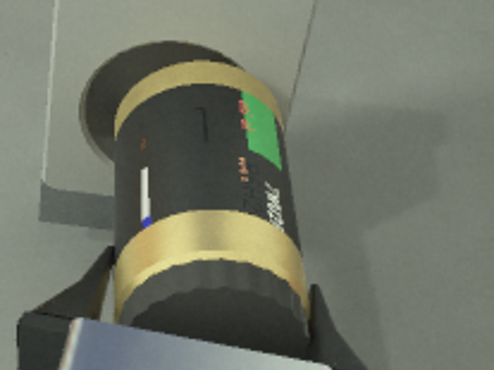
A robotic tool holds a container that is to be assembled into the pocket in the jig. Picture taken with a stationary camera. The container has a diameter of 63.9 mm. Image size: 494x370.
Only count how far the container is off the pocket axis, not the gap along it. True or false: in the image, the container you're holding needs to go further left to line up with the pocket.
True

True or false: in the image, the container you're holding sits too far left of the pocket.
False

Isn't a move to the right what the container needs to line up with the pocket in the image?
No

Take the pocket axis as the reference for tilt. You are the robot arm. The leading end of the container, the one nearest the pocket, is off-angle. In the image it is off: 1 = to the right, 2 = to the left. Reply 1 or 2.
2

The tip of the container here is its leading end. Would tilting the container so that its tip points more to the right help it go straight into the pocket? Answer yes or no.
yes
